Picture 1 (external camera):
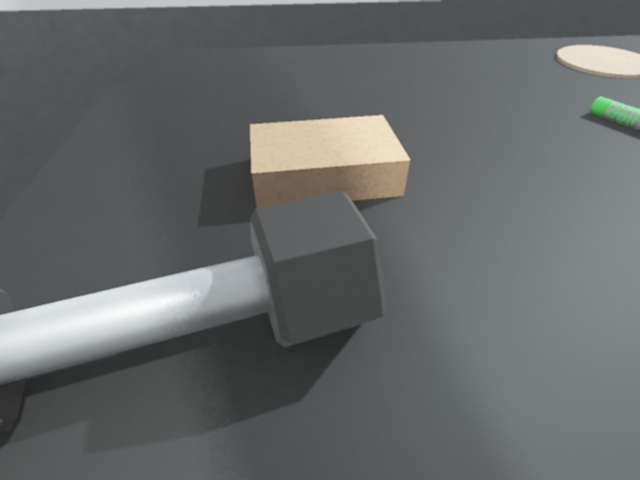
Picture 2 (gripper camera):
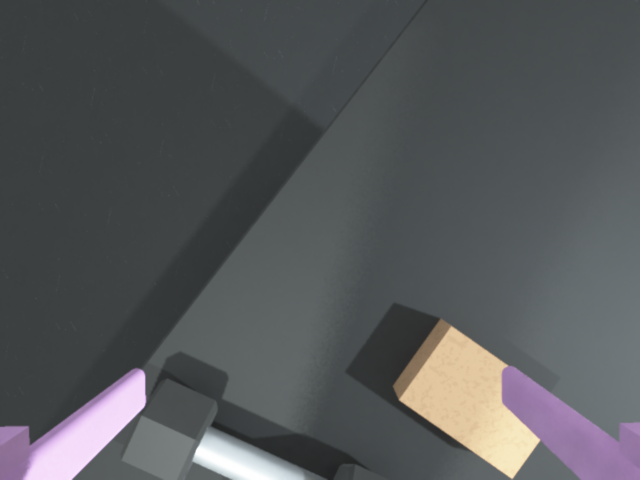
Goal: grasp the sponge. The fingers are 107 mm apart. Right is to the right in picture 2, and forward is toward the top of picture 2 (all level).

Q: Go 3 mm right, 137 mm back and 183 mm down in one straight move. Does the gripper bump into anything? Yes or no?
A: Yes
